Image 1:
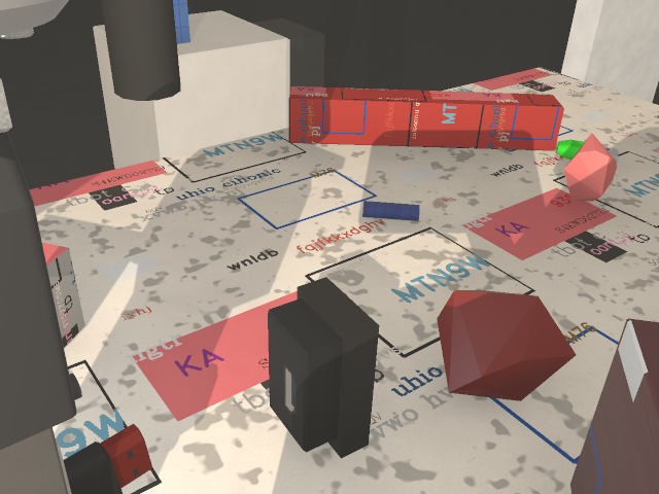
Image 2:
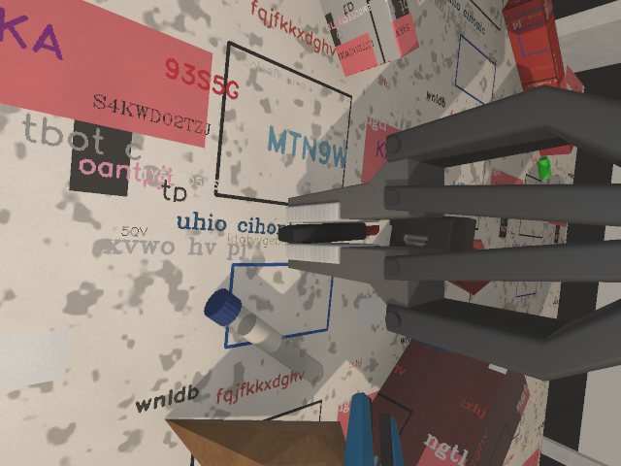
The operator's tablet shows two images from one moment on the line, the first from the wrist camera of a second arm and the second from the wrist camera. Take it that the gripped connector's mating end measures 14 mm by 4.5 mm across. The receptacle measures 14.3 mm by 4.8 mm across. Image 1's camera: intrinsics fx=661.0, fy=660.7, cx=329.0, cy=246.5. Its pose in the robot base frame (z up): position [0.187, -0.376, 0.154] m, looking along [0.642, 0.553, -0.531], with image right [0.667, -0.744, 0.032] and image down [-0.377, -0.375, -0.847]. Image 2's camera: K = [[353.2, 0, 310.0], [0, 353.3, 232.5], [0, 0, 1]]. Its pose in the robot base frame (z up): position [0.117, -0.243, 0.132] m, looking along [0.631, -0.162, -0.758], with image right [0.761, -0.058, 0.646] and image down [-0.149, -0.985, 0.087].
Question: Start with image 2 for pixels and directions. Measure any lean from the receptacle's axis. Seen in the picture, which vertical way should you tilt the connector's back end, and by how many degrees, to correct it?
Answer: Up, 10°

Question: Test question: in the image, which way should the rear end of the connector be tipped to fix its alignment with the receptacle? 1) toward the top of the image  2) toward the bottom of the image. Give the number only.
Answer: 1

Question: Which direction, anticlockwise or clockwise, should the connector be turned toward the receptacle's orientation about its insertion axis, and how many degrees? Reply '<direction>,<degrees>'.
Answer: clockwise,5

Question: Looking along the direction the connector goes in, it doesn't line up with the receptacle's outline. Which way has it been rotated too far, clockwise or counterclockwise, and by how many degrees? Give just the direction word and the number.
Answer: counterclockwise 5

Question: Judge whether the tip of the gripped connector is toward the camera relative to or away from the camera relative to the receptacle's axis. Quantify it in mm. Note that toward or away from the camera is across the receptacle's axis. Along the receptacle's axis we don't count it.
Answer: Toward, 1 mm

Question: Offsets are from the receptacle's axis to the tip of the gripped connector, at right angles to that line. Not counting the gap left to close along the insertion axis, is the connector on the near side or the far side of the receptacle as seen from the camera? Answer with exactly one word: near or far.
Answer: near

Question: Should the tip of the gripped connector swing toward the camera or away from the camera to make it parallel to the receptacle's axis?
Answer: Away

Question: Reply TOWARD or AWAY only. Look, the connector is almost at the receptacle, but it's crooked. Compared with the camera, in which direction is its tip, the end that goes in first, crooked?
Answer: TOWARD
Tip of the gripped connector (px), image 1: (144,448)
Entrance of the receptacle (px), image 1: (289,391)
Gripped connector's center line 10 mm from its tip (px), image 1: (106,471)
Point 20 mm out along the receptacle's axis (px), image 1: (223,419)
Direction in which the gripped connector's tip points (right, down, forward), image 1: [0.74, -0.38, 0.55]
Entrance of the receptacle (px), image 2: (415,240)
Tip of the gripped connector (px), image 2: (368,230)
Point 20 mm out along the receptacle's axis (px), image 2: (393,236)
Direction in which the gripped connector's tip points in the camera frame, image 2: [0.80, -0.04, 0.60]
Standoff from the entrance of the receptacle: 41 mm
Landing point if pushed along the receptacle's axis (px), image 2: (416,239)
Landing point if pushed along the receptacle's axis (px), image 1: (289,388)

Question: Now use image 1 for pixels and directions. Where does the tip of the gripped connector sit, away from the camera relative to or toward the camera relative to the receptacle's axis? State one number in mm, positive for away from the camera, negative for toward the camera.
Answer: 0
